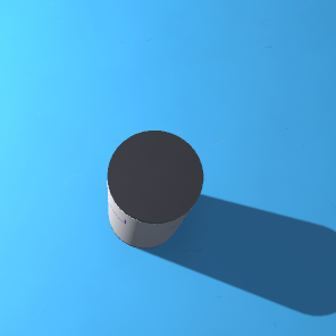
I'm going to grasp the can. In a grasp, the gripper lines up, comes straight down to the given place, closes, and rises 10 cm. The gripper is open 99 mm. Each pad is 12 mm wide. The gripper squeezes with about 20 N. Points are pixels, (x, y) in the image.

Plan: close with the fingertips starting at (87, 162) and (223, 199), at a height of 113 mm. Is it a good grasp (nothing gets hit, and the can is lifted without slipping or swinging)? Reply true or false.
true
